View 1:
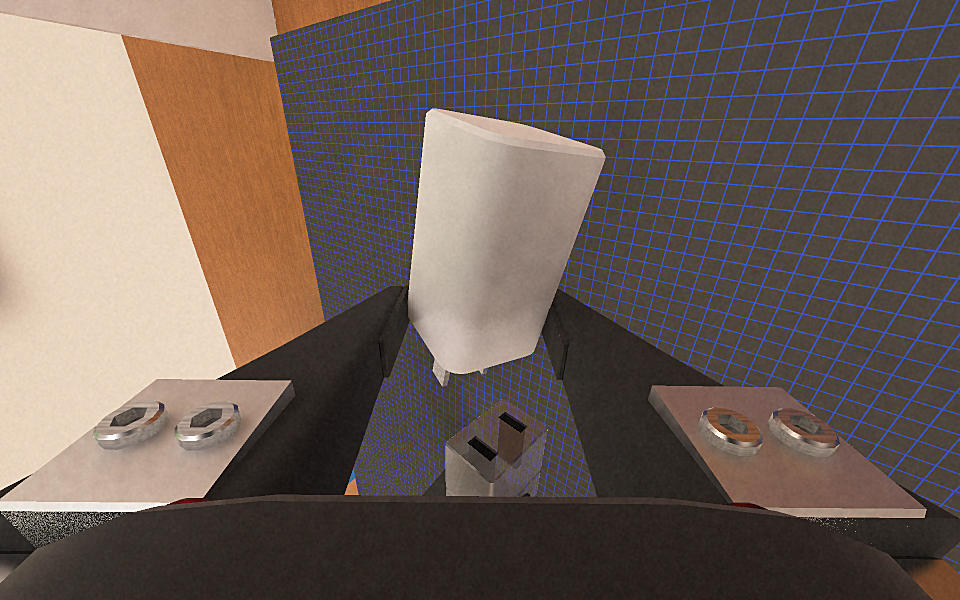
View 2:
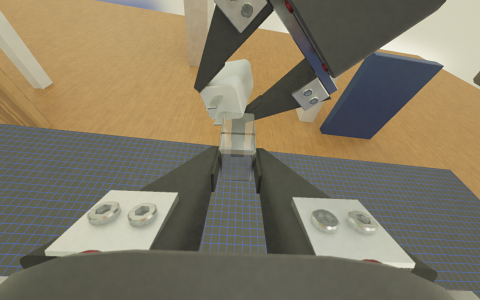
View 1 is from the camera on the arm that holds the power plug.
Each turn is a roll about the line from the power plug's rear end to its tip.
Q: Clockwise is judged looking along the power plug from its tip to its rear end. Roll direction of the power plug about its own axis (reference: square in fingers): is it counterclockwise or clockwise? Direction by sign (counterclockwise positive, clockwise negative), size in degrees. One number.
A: -31
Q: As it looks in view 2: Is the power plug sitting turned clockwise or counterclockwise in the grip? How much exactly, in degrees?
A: Clockwise, 31 degrees
